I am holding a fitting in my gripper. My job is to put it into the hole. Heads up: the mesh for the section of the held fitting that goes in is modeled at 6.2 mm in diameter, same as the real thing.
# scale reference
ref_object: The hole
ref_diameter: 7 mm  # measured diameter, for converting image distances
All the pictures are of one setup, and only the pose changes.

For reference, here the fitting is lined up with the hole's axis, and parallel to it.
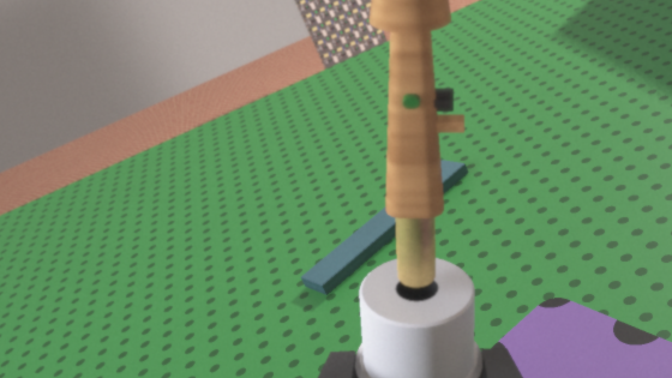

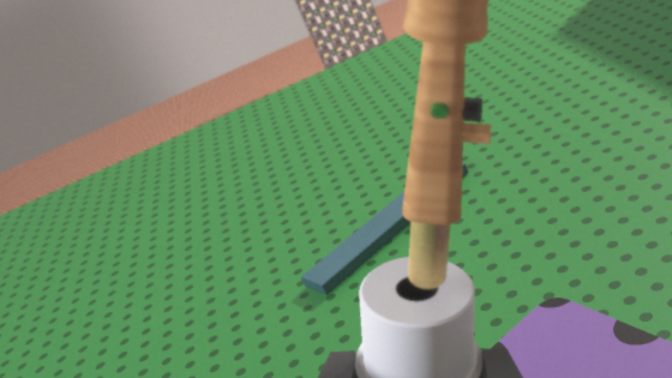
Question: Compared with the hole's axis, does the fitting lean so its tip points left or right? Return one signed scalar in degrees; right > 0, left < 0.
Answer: -4
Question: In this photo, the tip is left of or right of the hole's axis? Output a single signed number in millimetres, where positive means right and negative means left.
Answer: 1.7
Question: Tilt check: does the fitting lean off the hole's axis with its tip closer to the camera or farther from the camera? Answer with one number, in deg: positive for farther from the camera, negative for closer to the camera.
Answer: 5
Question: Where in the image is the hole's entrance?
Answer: (417, 288)
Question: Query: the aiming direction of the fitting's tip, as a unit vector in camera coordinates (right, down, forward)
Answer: [-0.05, 0.86, 0.51]
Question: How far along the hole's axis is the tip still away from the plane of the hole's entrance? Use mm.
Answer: 2.7 mm
